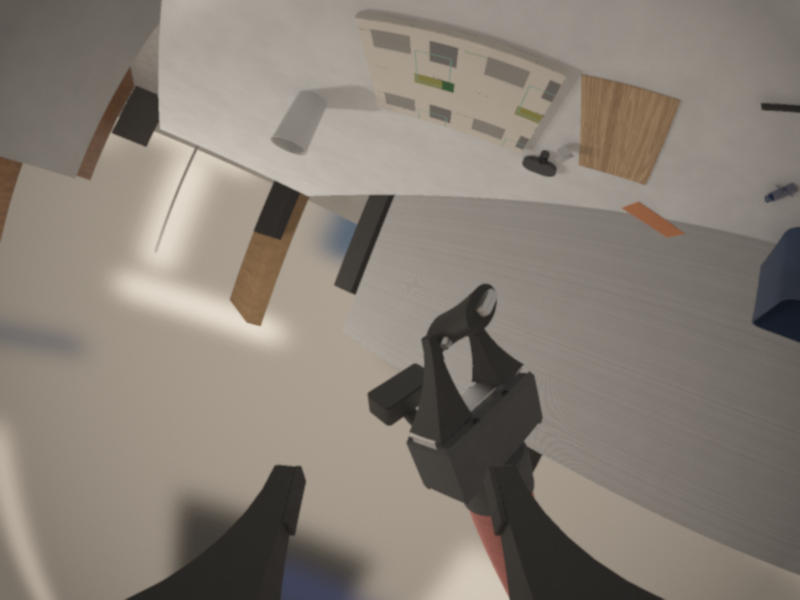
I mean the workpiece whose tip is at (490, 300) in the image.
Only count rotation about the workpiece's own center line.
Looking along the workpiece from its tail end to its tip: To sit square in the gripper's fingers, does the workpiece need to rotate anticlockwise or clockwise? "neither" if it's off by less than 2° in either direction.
anticlockwise
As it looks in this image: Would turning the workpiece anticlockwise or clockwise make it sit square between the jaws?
clockwise
